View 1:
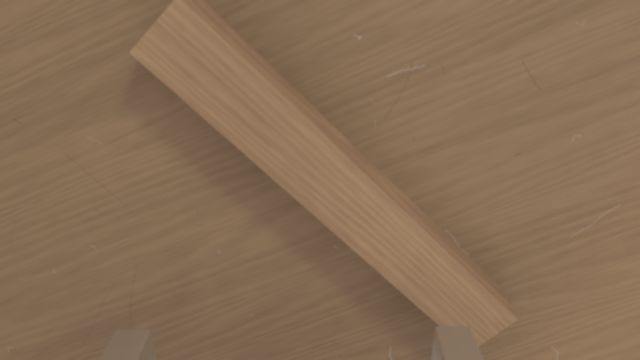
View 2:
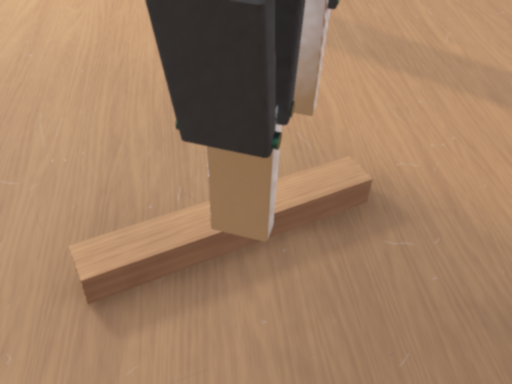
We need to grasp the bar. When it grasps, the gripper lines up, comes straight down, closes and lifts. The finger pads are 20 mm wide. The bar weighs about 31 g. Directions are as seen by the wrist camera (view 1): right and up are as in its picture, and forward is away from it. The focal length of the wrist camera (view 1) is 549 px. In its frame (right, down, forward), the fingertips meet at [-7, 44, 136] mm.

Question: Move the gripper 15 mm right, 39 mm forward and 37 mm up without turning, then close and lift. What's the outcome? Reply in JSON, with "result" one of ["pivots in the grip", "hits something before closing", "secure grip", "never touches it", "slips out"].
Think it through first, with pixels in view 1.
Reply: Open fingertips: [241, 204] and [455, 201]
Their height above the table: 12 mm
Way in: clear.
The fingers overlap it by 4 mm from their tips.
Width at the pads: 45 mm
Once gripped, the pads press on it head-on.
Weight: about 31 g
Center of mass: [344, 189], 4 mm horizontally from the middle of where it's gripped
The pads can hold that.
Answer: {"result": "secure grip"}
